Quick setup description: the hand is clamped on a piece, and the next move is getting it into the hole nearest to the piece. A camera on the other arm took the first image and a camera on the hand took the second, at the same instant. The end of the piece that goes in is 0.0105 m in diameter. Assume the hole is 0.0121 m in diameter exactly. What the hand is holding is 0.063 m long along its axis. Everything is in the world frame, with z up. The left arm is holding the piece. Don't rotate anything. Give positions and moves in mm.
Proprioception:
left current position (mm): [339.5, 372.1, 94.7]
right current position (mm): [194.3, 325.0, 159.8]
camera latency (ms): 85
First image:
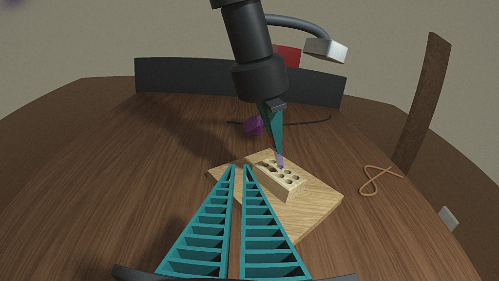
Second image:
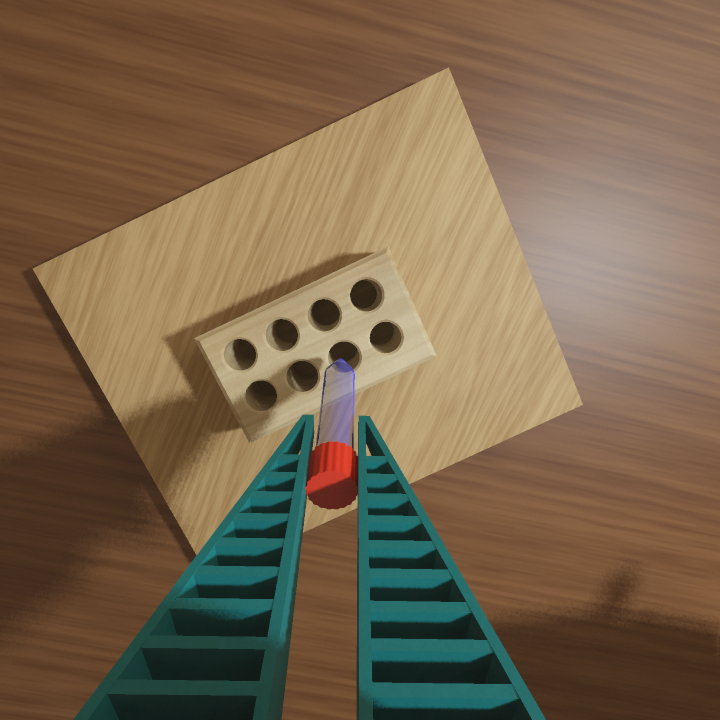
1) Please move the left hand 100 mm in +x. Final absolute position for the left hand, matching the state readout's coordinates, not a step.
[439.5, 372.1, 94.7]
